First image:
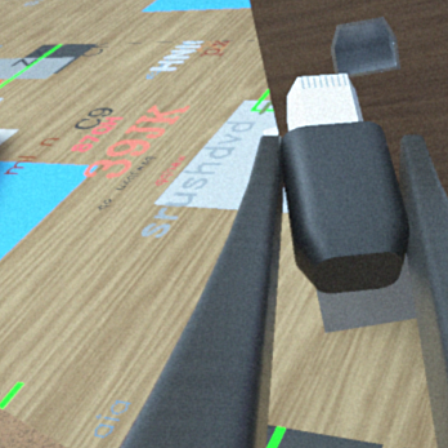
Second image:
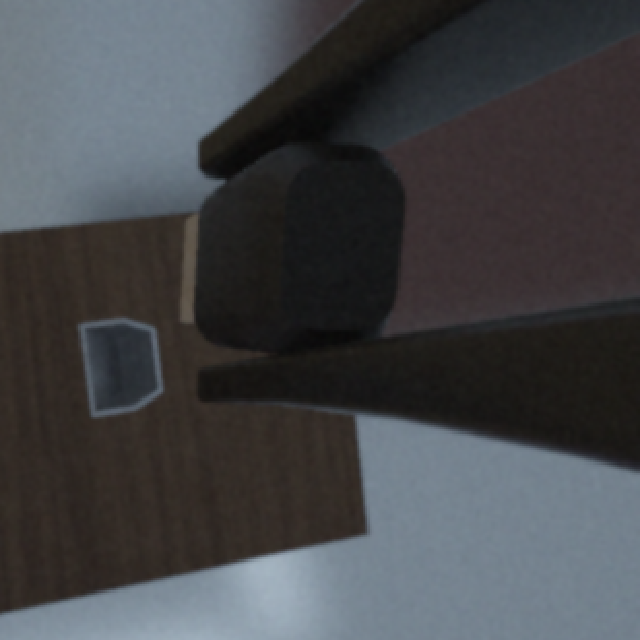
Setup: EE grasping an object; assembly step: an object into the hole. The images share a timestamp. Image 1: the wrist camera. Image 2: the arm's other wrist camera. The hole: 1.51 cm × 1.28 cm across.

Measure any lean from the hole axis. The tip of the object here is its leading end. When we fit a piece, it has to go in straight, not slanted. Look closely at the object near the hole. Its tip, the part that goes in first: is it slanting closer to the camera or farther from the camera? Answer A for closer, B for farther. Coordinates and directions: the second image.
B
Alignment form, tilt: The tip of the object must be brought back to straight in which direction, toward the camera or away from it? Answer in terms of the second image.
The tip must be brought back 18° toward the camera.
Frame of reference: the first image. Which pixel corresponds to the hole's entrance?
(364, 48)
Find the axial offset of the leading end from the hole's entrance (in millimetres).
32 mm
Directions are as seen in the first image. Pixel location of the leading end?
(321, 97)
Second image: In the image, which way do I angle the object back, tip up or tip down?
Tip down
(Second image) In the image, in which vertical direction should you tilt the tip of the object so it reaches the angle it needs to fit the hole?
Down
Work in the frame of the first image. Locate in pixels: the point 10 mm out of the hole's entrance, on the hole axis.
(368, 63)
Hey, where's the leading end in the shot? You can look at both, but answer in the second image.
(225, 272)
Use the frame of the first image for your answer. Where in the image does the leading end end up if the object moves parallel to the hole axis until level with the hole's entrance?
(315, 42)
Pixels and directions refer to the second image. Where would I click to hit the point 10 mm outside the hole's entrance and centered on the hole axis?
(146, 363)
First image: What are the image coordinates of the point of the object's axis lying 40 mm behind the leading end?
(351, 243)
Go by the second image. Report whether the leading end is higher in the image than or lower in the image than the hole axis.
Higher
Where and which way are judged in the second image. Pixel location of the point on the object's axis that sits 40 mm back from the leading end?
(317, 252)
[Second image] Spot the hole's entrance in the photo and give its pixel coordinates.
(122, 365)
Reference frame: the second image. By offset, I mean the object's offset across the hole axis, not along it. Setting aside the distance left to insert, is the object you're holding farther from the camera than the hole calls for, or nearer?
Farther
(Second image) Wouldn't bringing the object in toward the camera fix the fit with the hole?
Yes
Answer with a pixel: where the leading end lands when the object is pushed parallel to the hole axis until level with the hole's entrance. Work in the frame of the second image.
(132, 296)
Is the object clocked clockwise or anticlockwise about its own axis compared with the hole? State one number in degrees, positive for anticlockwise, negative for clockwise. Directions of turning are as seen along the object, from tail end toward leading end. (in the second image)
-9
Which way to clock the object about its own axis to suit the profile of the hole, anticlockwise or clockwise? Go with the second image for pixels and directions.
Anticlockwise
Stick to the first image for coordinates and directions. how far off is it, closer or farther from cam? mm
closer, 4 mm
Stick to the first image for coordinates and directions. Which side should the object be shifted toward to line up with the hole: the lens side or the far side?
the far side
